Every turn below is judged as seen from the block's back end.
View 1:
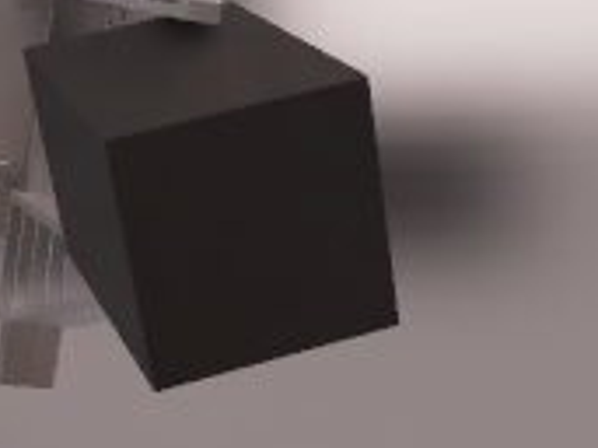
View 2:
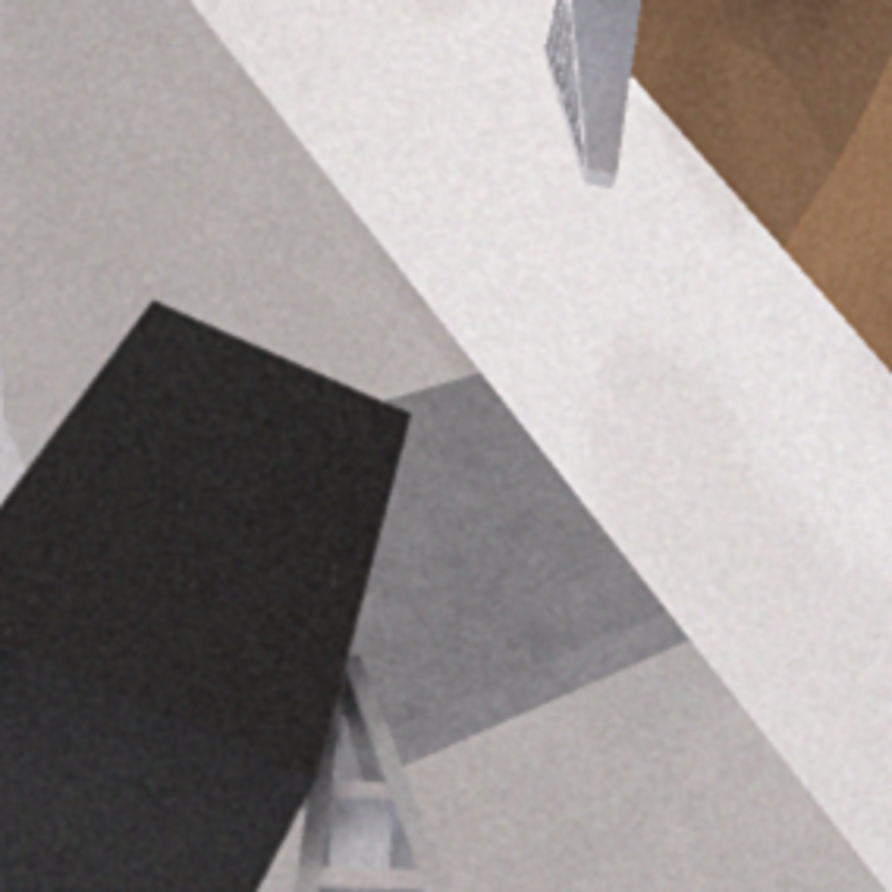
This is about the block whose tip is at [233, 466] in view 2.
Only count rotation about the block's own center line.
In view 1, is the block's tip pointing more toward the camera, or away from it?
toward
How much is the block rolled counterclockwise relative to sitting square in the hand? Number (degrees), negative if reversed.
-21.4
